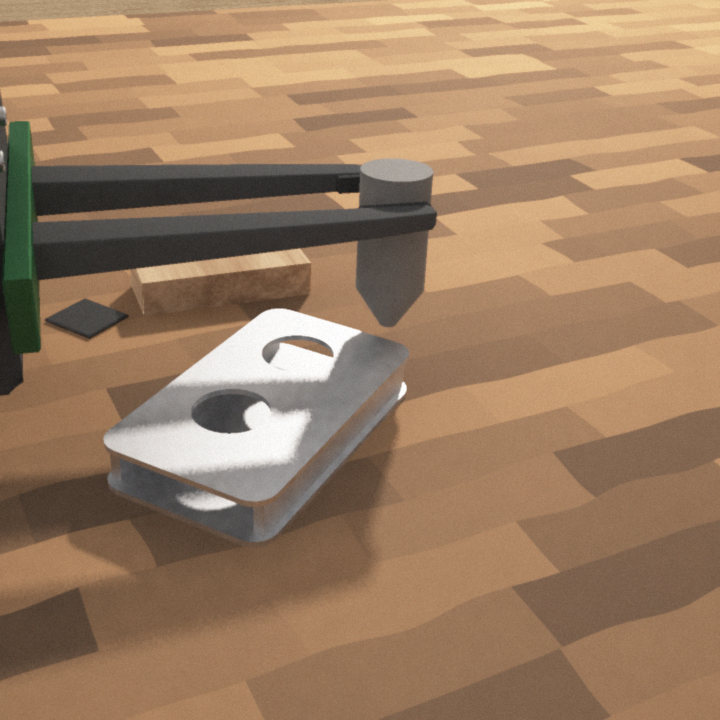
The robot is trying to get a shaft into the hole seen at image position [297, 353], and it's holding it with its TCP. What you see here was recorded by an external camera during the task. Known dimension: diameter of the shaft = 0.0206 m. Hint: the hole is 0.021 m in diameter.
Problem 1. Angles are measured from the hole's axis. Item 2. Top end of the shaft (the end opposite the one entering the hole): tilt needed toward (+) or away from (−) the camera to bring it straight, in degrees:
2°
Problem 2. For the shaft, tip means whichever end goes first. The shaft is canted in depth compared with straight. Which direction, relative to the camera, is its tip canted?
Toward the camera
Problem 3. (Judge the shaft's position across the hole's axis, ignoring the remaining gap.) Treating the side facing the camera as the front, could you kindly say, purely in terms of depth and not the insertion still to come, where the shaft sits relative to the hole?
Behind it
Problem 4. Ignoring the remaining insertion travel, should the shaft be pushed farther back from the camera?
No.
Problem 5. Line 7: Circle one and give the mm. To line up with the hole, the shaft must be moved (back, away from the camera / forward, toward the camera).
Forward, toward the camera, 19.7 mm
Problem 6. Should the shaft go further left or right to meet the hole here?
left
